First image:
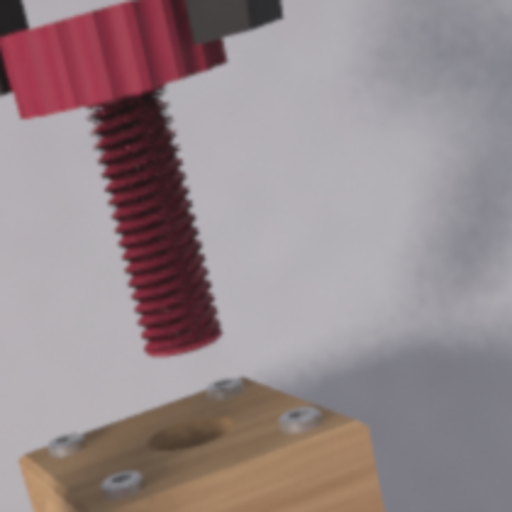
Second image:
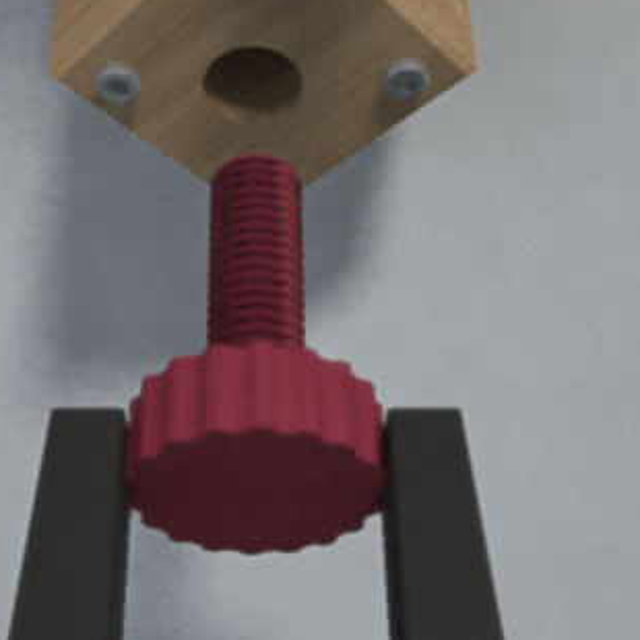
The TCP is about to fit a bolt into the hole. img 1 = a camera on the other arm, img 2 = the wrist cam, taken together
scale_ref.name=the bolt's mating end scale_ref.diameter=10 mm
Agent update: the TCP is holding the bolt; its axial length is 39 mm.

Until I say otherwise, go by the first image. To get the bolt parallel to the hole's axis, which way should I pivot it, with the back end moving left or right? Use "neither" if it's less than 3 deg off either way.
neither
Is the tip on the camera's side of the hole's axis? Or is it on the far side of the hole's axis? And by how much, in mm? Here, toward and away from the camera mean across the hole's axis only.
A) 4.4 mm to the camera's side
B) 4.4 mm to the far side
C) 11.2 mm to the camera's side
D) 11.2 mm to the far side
B
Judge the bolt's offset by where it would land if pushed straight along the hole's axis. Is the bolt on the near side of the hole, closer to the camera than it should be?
No
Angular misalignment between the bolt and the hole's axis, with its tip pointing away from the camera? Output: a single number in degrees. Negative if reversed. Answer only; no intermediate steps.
0
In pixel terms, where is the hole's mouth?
(190, 433)
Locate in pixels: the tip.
(184, 344)
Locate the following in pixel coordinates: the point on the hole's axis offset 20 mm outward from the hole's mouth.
(150, 271)
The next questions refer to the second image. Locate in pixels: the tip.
(255, 184)
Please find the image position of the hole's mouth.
(252, 86)
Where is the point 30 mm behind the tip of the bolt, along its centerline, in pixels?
(255, 418)
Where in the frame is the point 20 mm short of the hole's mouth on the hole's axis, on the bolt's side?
(252, 226)
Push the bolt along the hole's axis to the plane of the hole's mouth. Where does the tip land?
(255, 119)
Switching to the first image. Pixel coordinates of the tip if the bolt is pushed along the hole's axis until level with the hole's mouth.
(202, 419)
